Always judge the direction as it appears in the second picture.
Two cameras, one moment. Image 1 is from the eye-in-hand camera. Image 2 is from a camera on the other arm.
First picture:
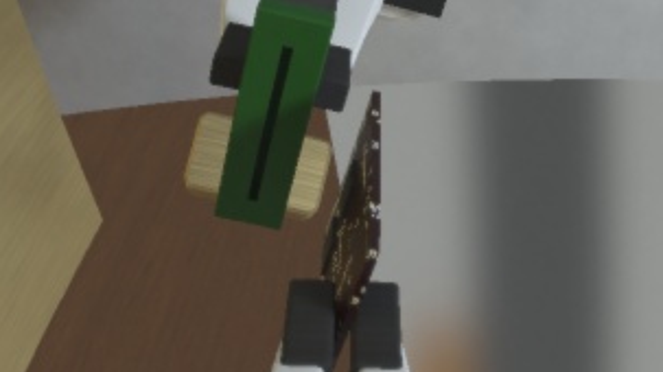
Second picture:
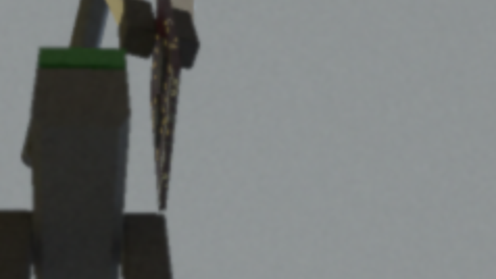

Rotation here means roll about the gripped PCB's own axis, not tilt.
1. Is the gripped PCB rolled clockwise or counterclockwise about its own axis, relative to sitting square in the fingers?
counterclockwise
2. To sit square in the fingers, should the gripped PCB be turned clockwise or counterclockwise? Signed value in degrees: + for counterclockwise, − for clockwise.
-13
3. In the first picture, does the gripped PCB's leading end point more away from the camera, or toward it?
away
